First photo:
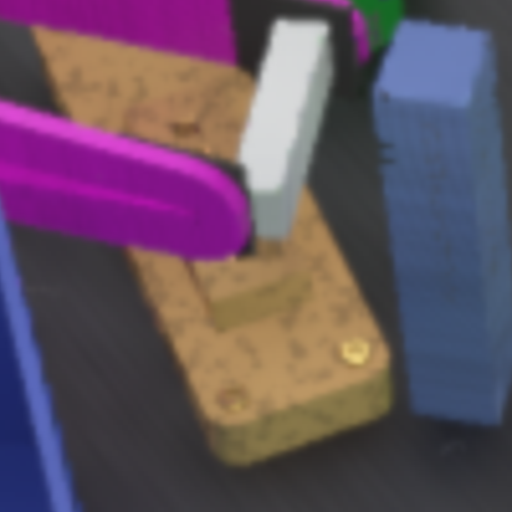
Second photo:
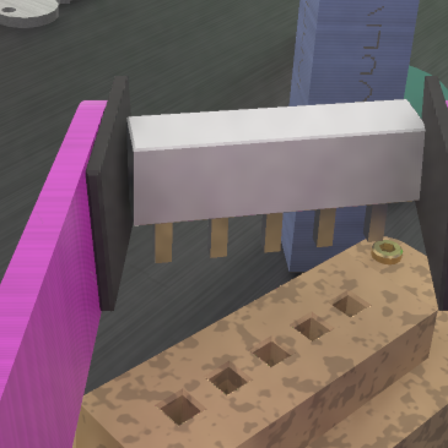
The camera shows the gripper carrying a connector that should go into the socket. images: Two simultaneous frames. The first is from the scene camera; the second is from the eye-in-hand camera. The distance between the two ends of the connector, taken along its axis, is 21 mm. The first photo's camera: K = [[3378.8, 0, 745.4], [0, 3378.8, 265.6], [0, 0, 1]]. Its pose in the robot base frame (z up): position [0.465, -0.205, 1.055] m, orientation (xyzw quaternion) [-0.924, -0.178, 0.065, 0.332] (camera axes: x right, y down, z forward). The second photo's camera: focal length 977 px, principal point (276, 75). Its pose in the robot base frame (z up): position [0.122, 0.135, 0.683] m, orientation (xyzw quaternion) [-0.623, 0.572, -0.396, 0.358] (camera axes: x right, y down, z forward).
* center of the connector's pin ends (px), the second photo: (270, 246)
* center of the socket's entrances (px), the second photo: (271, 351)
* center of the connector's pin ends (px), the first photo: (292, 186)
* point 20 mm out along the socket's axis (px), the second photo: (284, 228)
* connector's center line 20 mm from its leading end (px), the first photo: (279, 109)

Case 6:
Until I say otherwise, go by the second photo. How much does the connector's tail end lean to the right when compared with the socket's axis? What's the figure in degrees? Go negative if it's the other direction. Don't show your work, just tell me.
-1
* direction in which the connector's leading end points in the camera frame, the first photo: [0.02, 0.66, 0.75]
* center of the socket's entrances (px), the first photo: (213, 187)

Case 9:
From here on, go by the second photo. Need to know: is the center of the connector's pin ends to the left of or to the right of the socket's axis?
left
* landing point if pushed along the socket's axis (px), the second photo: (267, 277)

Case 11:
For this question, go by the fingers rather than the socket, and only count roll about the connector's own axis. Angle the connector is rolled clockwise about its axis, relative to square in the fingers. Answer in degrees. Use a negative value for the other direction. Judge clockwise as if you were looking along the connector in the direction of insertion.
-14
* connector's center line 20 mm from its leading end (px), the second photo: (278, 130)
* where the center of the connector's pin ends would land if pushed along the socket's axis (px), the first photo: (295, 207)

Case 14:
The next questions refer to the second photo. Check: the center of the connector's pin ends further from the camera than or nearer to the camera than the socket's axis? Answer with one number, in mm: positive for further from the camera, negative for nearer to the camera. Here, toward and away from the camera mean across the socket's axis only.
16
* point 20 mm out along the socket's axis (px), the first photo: (199, 113)

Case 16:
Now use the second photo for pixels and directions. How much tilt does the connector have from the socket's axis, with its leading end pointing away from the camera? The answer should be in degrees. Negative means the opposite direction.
1

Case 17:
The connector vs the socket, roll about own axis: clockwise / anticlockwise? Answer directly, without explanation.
clockwise

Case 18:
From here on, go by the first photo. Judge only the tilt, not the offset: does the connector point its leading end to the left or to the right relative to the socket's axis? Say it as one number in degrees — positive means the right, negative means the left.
0
